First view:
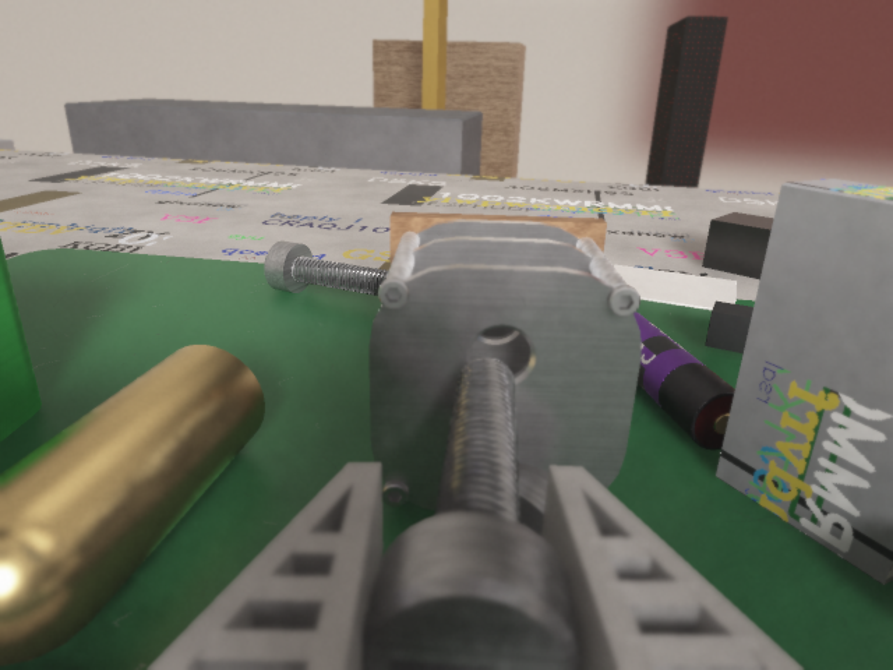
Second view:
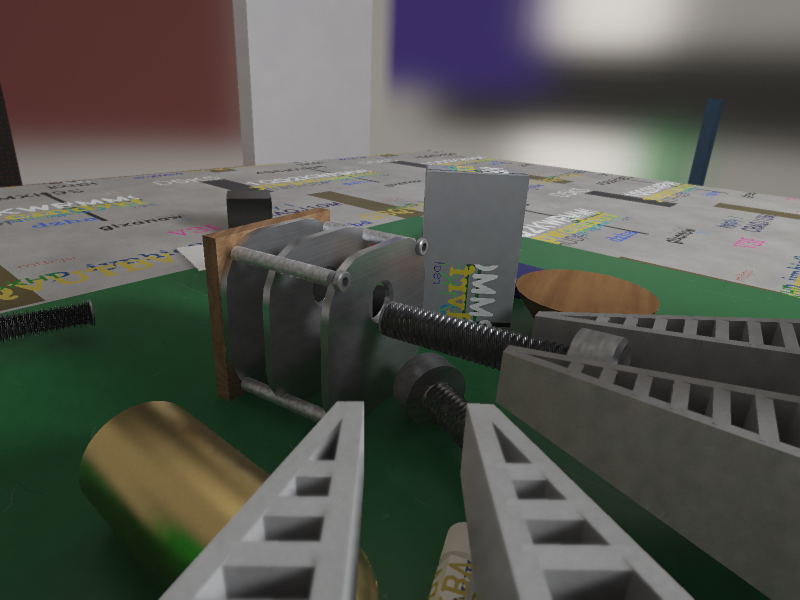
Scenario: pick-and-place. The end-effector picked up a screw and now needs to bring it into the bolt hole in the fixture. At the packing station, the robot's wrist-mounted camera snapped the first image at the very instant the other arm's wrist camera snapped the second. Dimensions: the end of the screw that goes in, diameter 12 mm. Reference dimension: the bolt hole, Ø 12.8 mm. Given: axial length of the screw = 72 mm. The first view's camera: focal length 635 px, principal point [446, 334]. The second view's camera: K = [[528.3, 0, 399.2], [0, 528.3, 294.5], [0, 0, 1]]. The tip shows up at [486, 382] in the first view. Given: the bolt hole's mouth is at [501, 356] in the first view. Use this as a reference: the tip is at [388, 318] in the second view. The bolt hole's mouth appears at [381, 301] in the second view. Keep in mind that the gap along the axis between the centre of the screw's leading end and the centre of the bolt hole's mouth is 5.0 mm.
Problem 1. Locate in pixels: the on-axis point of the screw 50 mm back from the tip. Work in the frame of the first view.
[476, 535]
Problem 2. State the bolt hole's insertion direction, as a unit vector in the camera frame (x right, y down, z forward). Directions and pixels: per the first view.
[0.02, -0.38, 0.92]
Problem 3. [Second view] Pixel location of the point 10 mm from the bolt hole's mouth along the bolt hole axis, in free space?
[407, 308]
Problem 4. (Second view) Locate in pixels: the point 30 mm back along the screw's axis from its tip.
[470, 341]
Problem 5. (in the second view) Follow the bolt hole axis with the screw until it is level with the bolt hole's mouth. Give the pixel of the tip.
[375, 314]
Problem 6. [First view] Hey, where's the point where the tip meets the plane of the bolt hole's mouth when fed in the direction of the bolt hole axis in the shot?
[485, 372]
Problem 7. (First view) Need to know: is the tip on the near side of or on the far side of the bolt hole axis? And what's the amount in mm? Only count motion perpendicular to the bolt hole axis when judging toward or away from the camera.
far side, 3.2 mm
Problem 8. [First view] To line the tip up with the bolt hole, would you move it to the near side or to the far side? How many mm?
near side, 3.2 mm
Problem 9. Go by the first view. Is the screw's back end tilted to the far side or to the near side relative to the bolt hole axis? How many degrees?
near side, 3°
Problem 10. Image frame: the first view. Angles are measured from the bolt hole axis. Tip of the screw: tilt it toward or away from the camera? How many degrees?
Toward, 3°
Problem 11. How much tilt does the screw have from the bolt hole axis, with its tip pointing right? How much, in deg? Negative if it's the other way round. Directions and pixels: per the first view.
3
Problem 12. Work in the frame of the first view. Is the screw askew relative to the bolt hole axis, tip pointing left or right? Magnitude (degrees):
right, 3°
